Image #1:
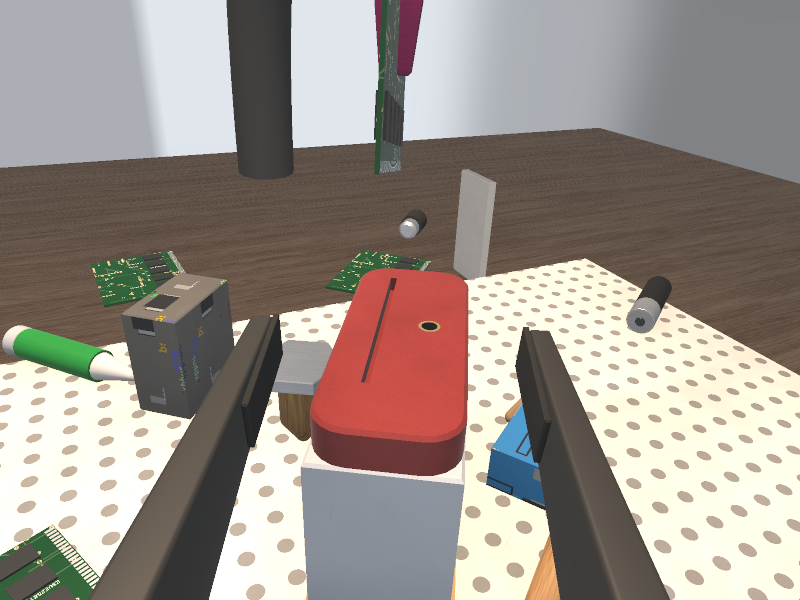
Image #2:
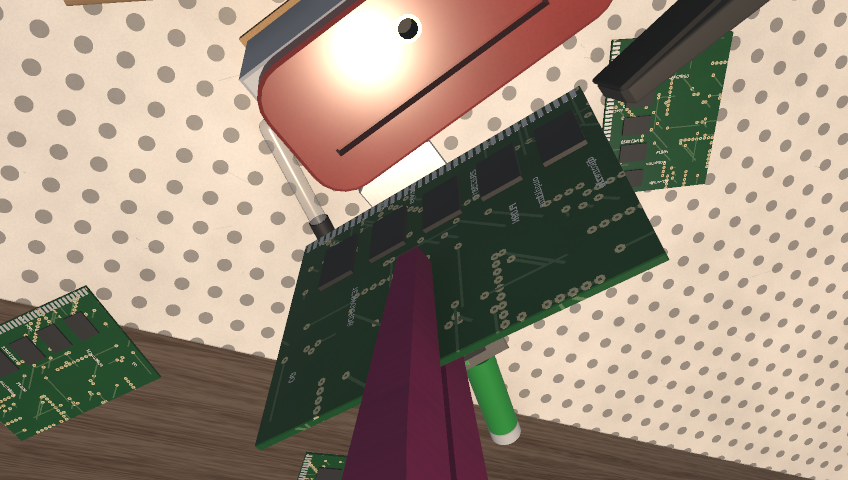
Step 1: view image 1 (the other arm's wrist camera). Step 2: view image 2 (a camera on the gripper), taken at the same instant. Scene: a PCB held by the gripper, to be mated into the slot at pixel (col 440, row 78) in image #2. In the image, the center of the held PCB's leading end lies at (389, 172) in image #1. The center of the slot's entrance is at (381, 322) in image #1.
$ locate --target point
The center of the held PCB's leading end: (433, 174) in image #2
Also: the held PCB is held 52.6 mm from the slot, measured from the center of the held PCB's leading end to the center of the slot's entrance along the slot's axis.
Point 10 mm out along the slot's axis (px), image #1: (382, 298)
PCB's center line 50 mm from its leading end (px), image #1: (397, 23)
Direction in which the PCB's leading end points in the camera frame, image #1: [-0.06, 0.97, 0.23]
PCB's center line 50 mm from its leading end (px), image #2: (436, 316)
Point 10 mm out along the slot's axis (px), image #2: (448, 86)
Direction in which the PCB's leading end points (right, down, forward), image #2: [0.00, -0.58, 0.81]
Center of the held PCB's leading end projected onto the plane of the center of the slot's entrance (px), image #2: (397, 113)
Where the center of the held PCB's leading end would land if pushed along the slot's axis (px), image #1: (385, 301)
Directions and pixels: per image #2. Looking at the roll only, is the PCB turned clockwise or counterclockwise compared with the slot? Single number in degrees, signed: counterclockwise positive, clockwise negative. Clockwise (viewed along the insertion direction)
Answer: 1
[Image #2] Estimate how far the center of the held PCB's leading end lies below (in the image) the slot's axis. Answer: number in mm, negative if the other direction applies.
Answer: 10.2
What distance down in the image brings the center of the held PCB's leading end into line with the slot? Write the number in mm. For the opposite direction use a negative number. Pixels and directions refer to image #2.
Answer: -10.2
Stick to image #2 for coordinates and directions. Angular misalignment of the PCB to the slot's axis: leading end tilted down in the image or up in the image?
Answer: Up
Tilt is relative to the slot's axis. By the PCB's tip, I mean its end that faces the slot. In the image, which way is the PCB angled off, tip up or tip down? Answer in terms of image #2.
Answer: Tip up
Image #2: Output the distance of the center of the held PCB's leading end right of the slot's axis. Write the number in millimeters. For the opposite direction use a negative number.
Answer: -13.8
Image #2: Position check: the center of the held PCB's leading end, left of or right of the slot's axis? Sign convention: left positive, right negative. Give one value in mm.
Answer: 13.8
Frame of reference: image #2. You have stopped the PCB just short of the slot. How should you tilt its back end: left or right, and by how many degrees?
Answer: Right, 11°
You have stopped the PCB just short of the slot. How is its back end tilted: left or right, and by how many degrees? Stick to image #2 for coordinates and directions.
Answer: Left, 11°
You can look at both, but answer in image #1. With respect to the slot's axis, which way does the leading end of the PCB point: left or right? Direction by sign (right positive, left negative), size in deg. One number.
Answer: -1
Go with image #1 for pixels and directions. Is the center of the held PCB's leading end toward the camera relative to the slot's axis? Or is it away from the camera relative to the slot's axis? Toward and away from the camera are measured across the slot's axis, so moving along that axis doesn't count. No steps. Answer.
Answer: Away
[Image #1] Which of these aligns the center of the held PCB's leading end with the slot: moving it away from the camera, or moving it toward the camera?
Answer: Toward
